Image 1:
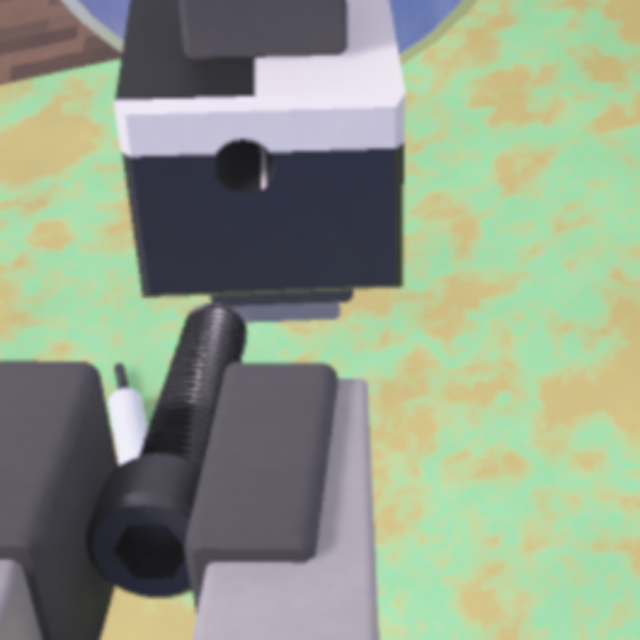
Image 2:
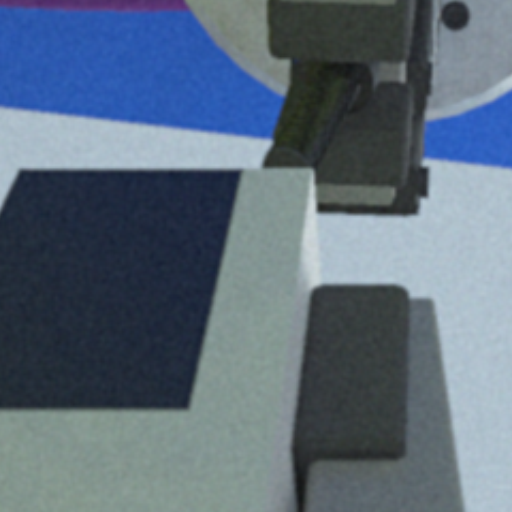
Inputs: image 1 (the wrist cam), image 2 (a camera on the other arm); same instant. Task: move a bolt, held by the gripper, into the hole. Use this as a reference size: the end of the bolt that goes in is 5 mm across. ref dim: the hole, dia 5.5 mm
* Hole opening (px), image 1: x=243, y=166
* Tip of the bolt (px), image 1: x=216, y=330
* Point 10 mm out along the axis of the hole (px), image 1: x=243, y=227
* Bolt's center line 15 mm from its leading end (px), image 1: x=184, y=436
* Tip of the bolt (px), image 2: x=285, y=172
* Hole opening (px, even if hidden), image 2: x=244, y=321
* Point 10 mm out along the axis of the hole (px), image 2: x=258, y=248
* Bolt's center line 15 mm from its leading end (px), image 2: x=321, y=110
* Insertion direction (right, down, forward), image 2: [0.00, 0.64, -0.77]
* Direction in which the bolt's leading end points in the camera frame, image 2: [-0.16, 0.55, -0.82]
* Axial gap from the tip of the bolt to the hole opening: 0.025 m
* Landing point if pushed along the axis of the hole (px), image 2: x=256, y=340
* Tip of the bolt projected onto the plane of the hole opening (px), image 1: x=221, y=160
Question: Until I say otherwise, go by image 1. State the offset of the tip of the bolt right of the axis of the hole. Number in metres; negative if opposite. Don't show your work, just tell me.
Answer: -0.002
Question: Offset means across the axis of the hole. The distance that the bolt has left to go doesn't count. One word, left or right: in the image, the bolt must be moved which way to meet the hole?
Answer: right
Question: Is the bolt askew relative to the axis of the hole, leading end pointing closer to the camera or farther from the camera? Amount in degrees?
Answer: 8° farther
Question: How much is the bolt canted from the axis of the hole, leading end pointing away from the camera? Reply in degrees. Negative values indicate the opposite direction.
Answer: +8
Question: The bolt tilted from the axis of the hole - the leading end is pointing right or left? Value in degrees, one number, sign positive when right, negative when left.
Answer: +7
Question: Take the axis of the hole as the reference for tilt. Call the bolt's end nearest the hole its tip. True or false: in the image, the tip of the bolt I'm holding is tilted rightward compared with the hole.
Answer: True
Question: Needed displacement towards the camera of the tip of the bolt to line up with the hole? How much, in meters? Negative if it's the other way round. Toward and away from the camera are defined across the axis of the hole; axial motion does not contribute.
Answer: -0.001
